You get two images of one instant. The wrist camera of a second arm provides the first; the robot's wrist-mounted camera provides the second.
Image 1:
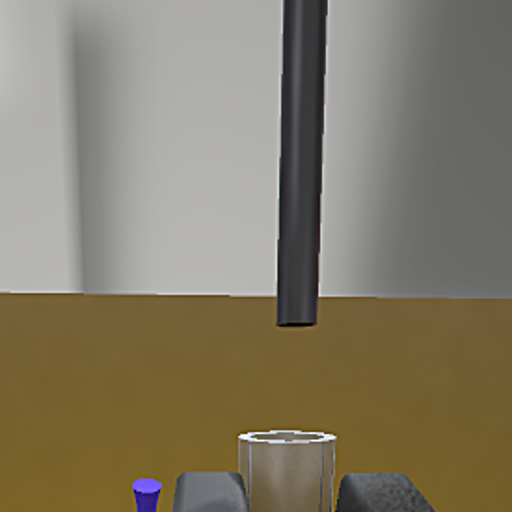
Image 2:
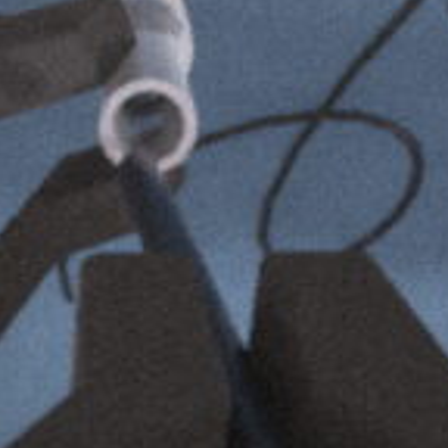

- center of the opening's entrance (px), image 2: [147, 127]
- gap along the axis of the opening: 16.1 mm

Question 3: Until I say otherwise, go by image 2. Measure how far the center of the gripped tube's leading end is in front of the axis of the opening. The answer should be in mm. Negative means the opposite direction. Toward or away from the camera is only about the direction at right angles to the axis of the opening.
-1.0

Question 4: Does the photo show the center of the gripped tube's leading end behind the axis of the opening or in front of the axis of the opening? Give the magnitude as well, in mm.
1.0 mm behind
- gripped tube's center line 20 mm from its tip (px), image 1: [300, 175]

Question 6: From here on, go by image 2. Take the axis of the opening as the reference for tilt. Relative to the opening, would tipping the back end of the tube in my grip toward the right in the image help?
No
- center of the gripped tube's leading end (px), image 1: [296, 324]
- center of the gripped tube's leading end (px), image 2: [137, 170]
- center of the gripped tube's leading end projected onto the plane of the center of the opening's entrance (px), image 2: [134, 136]
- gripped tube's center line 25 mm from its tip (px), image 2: [162, 231]

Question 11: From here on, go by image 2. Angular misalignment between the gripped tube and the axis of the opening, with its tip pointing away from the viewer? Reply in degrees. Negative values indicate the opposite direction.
1
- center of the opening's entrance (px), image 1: [286, 436]
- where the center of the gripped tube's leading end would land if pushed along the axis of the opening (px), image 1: [292, 438]
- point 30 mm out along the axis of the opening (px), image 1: [293, 222]

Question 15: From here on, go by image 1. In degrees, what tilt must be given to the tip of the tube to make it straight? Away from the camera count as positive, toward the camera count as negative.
+5°
